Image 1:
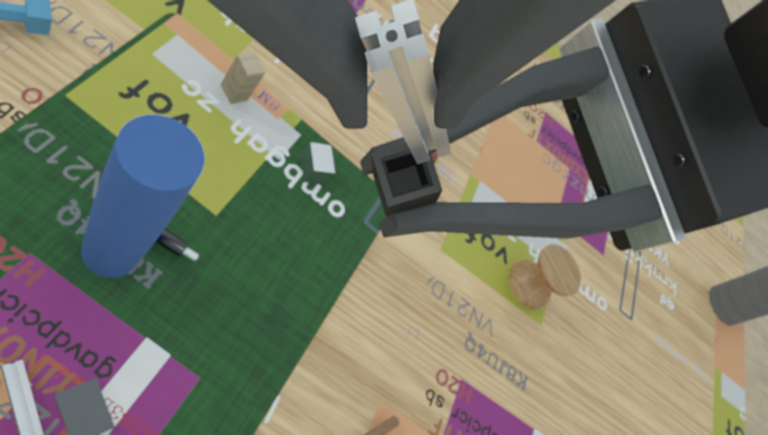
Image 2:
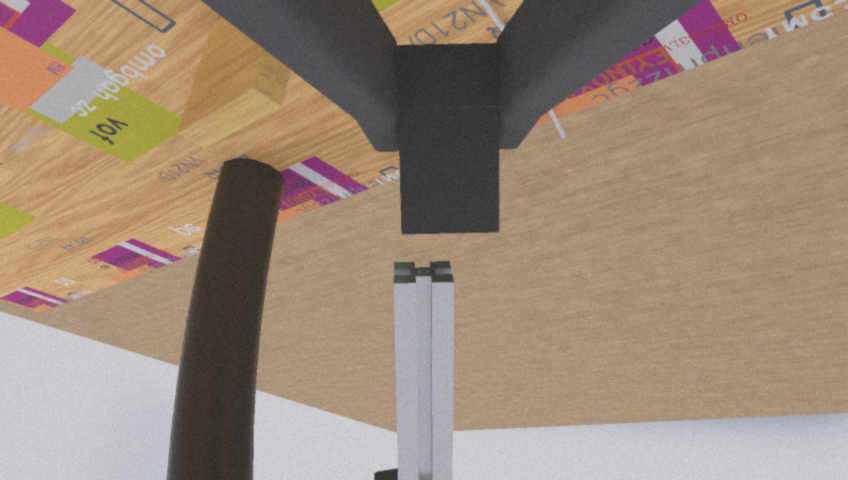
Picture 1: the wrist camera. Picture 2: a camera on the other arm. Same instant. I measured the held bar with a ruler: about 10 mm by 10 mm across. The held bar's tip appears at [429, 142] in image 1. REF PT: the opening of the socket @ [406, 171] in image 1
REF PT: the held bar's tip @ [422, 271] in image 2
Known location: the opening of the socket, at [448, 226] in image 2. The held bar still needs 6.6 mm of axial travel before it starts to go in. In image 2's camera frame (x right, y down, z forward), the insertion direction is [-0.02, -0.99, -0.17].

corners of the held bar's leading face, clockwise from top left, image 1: [408, 131], [442, 120], [451, 154], [417, 164]
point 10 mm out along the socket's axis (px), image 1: [408, 163]
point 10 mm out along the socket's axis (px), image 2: [449, 279]
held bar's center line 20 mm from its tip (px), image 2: [423, 374]
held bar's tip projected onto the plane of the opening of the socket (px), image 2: [422, 233]
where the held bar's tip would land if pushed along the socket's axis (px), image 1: [428, 148]
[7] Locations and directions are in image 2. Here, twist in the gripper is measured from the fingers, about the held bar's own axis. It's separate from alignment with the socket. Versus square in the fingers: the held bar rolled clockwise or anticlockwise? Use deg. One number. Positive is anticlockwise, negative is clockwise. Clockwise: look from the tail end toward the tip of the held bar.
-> 14.7
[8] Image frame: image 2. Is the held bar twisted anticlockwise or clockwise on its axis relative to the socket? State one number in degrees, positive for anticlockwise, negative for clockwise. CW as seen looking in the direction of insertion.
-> -2.2
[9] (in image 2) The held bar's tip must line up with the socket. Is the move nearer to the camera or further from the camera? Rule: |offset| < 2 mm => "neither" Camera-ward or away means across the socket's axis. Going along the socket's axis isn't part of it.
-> further
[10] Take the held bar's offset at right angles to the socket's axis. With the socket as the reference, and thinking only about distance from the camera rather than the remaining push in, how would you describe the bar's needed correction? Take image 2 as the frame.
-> Further from the camera
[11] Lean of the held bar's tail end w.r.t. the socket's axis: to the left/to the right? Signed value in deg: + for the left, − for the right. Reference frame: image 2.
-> 0.9
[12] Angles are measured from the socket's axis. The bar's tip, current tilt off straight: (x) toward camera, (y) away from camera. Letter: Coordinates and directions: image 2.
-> x
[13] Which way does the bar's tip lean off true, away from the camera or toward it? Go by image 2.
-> Toward
